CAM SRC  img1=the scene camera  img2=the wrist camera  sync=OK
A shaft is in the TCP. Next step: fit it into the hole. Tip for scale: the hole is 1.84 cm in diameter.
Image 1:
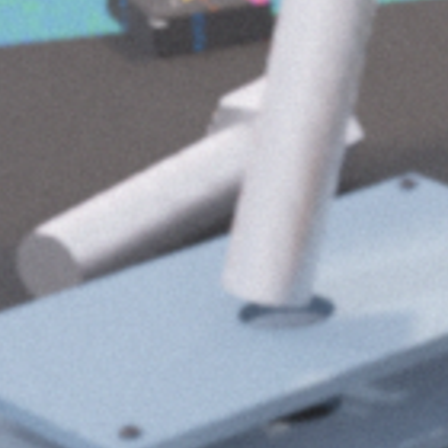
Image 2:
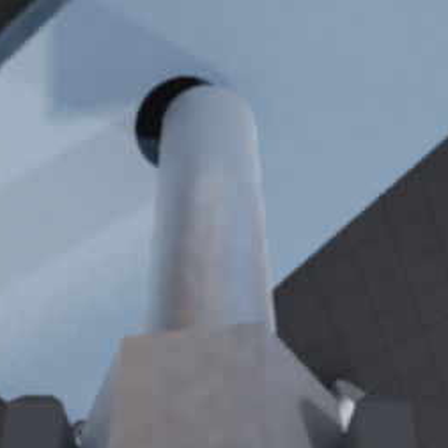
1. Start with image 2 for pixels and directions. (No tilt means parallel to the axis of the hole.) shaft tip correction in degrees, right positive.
-16
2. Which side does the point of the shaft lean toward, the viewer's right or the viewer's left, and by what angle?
The viewer's right, 16°
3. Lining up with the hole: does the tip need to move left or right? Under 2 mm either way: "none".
left
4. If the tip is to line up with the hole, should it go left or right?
left
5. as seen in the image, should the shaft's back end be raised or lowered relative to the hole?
it should be raised.
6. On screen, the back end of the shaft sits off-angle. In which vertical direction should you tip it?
Up
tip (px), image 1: (266, 292)
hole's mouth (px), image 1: (286, 311)
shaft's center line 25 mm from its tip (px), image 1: (294, 164)
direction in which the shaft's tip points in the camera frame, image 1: [-0.23, 0.96, 0.18]
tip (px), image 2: (208, 129)
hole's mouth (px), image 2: (184, 126)
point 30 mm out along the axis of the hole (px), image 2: (232, 180)
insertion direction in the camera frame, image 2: [-0.27, -0.46, 0.84]
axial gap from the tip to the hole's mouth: 4 mm
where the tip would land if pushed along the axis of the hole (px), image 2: (202, 123)
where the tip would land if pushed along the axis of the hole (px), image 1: (267, 312)
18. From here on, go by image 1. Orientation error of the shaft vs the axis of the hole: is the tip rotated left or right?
left
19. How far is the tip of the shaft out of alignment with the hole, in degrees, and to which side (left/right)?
16 degrees, left
